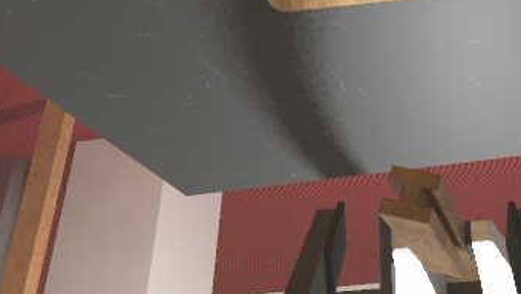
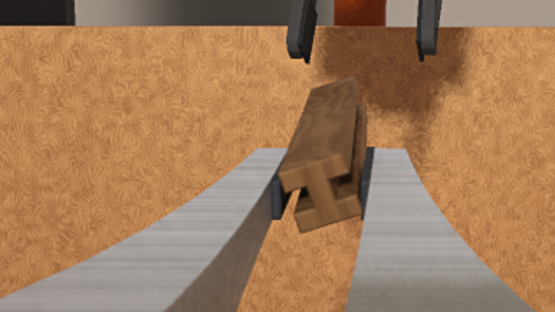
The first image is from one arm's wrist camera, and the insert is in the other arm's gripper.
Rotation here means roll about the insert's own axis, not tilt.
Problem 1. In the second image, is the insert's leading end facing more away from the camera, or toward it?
Away
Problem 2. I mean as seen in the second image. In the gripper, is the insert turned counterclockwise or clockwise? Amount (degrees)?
Counterclockwise, 18°
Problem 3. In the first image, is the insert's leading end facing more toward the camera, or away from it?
Toward
